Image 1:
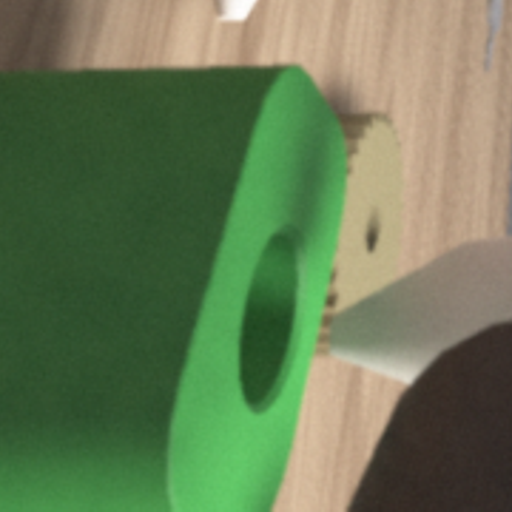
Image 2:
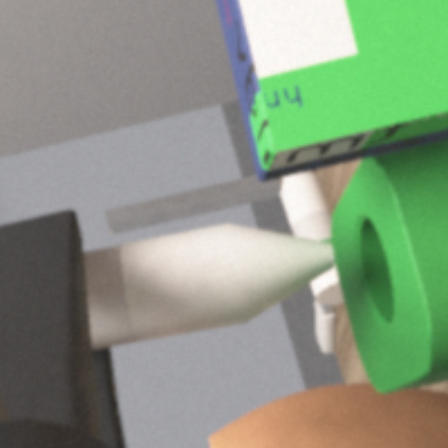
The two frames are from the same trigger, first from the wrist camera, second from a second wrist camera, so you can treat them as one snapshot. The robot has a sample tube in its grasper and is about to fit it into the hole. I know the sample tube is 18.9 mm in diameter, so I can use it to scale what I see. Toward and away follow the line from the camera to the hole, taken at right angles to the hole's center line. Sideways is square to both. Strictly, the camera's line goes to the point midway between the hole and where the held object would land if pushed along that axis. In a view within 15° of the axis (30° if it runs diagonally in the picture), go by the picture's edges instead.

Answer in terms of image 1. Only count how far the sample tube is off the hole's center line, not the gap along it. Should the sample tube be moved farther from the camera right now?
No
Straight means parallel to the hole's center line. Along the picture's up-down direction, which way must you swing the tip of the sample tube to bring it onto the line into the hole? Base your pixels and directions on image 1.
Upward
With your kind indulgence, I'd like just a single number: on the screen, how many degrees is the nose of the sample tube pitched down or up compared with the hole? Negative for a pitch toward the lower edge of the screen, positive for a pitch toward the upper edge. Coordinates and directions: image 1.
-5°
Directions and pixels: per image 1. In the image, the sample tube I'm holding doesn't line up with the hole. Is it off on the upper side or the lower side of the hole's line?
lower
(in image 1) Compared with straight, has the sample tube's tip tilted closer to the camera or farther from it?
Closer to the camera.
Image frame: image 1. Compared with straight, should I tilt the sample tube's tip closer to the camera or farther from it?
Farther from the camera.
